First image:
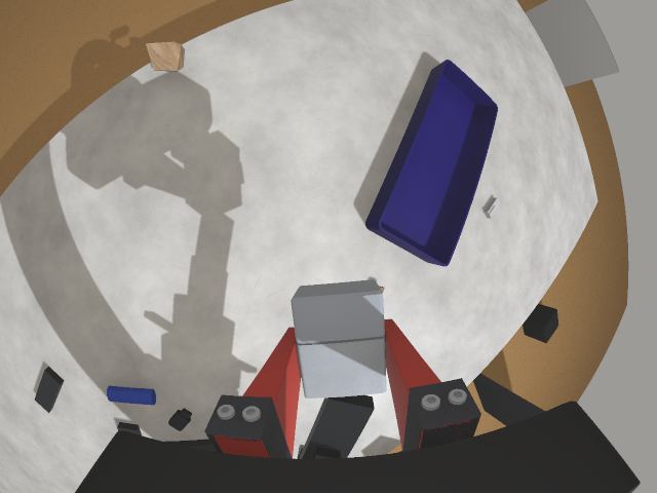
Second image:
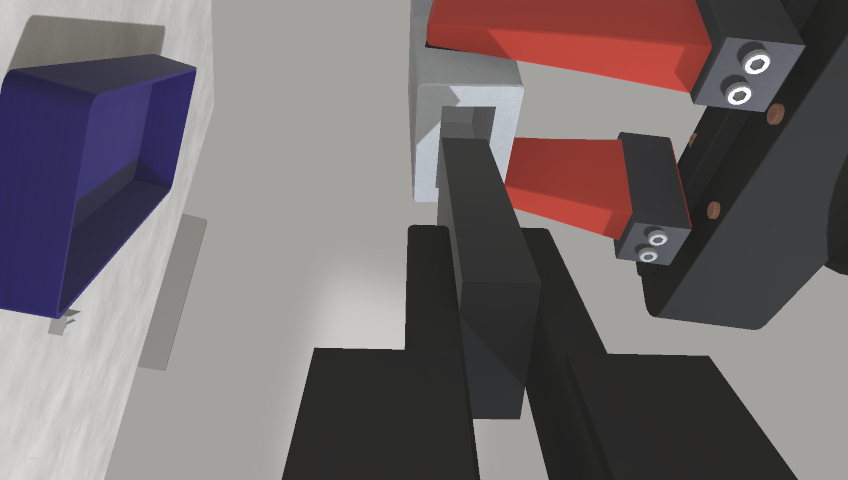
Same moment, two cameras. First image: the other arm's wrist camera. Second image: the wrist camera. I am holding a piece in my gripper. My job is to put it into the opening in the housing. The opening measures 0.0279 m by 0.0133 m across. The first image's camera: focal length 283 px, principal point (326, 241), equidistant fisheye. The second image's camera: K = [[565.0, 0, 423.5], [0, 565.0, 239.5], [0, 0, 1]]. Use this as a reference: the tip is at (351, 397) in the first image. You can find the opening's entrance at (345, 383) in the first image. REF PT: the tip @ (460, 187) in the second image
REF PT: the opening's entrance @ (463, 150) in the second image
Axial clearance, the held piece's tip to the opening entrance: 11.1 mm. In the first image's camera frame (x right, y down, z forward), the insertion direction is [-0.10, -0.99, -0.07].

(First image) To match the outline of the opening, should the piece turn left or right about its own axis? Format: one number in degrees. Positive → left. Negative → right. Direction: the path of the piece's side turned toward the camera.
0

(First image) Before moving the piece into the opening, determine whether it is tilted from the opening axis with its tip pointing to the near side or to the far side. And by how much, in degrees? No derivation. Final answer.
near side, 3°

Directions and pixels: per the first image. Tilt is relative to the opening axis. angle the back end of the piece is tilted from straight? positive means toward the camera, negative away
-3°

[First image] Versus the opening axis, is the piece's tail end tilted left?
yes

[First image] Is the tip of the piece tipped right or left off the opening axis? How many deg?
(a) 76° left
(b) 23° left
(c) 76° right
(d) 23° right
d

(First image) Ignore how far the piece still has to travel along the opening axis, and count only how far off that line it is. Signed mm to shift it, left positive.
2.7 mm

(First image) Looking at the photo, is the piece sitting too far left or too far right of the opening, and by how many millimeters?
Too far right, 2.7 mm

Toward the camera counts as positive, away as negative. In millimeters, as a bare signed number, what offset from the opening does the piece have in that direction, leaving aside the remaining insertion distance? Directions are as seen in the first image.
-1.4

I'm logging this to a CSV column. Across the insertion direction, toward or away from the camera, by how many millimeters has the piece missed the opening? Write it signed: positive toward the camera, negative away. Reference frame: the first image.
-1.4

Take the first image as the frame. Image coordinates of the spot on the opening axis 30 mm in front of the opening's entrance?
(348, 424)

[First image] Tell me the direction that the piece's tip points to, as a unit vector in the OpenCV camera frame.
[0.29, -0.95, -0.12]

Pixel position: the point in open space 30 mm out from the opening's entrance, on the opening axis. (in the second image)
(475, 237)

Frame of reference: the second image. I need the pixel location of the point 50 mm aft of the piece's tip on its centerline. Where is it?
(481, 295)

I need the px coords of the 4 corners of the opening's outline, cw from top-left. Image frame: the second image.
(442, 106), (496, 106), (482, 187), (435, 187)

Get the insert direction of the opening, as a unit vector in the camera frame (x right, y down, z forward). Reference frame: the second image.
[-0.04, -0.77, 0.64]

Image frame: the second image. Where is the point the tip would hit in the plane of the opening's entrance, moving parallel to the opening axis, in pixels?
(457, 157)

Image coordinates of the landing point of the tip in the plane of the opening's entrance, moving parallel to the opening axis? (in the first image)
(350, 381)

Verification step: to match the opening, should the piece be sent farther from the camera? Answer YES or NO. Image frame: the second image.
NO

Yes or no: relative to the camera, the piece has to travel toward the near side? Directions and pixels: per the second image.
Yes
